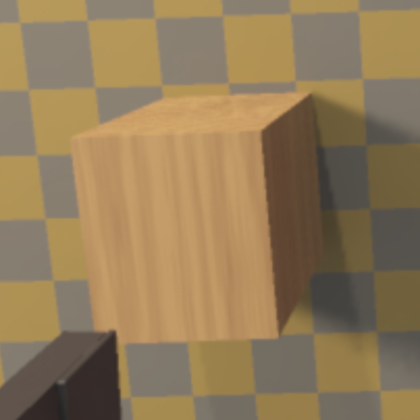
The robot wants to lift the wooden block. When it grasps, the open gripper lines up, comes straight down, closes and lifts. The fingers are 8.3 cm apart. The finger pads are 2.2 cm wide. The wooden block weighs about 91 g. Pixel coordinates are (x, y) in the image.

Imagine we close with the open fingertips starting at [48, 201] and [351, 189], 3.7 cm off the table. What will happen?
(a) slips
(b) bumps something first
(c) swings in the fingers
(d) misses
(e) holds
e
